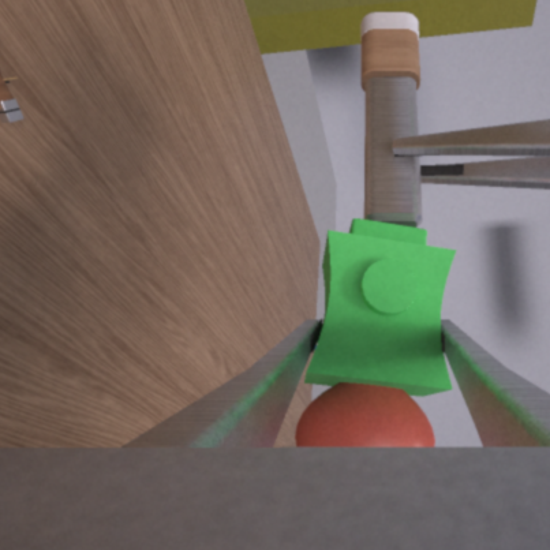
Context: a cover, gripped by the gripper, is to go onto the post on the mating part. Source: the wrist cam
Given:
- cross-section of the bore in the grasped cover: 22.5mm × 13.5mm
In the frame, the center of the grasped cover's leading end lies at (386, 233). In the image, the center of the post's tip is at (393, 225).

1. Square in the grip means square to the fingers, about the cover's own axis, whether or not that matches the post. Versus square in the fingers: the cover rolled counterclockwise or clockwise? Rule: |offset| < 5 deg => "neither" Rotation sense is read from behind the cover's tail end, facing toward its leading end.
clockwise

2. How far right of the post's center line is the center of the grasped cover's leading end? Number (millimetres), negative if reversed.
-3

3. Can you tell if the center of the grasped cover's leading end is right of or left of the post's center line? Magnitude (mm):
left, 3 mm

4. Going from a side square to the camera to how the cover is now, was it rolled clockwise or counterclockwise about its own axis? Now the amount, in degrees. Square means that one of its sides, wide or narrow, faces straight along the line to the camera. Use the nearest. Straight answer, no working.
clockwise, 8 deg

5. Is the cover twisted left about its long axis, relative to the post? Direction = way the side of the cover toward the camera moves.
no

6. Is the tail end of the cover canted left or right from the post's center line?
left

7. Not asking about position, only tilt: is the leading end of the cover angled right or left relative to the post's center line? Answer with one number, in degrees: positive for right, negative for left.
6
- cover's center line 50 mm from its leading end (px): (371, 380)
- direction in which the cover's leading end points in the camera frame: [0.10, -0.91, 0.40]
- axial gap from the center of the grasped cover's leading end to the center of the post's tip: 3 mm
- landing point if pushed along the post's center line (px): (386, 225)
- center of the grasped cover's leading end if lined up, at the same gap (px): (393, 232)
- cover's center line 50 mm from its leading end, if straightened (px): (387, 381)
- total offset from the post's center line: 3 mm
